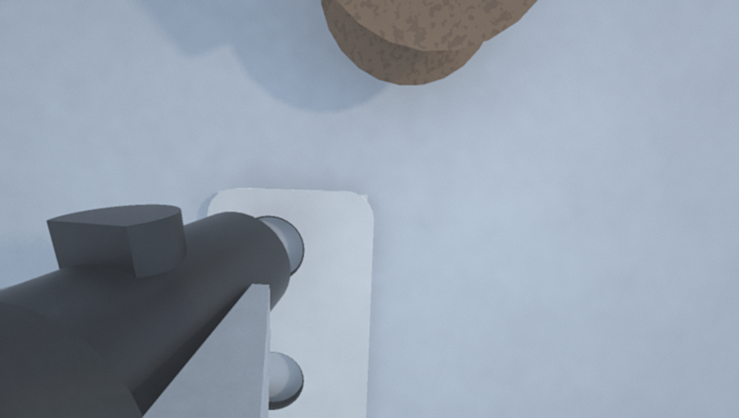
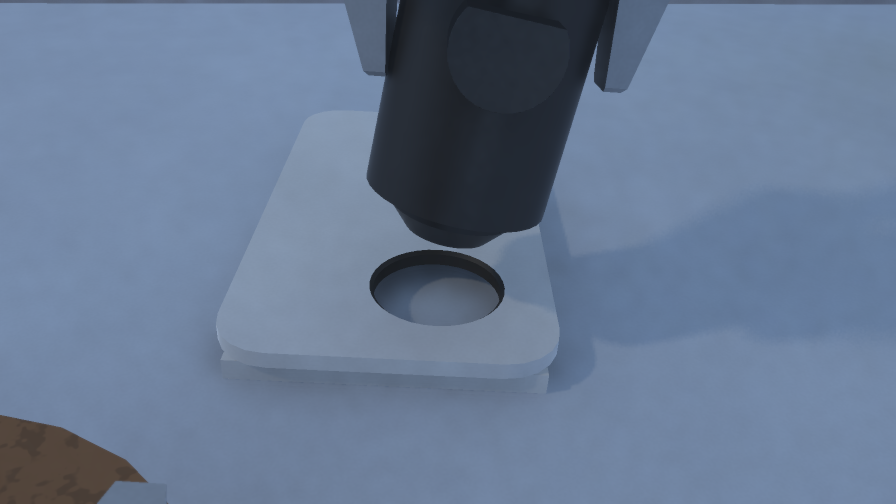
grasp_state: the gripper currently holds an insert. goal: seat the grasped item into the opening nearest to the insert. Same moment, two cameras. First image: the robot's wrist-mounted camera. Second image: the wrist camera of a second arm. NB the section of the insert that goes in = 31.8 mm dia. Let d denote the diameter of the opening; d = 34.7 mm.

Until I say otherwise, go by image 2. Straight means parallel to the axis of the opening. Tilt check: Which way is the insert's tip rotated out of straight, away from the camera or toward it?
The tip is rotated 6° toward the camera.

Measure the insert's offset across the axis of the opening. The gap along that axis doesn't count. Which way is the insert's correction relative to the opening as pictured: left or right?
Left

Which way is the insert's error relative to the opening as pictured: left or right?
Right
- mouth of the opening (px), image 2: (437, 284)

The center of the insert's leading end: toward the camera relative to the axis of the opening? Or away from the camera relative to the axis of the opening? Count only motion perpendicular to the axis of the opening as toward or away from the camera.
toward

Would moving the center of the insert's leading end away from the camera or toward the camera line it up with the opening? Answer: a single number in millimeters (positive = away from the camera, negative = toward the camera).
+3.7
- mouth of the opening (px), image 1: (269, 249)
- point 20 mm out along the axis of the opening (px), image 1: (255, 262)
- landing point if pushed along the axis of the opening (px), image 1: (266, 242)

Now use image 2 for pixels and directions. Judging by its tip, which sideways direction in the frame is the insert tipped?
Left

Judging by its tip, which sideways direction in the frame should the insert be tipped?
Right
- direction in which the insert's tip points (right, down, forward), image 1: [0.13, -0.22, 0.97]
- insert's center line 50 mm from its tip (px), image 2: (496, 29)
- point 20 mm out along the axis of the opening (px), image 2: (440, 220)
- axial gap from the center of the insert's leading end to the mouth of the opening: 19.8 mm
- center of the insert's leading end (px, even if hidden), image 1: (252, 254)
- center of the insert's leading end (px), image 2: (446, 228)
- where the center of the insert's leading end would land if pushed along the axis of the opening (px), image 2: (442, 293)
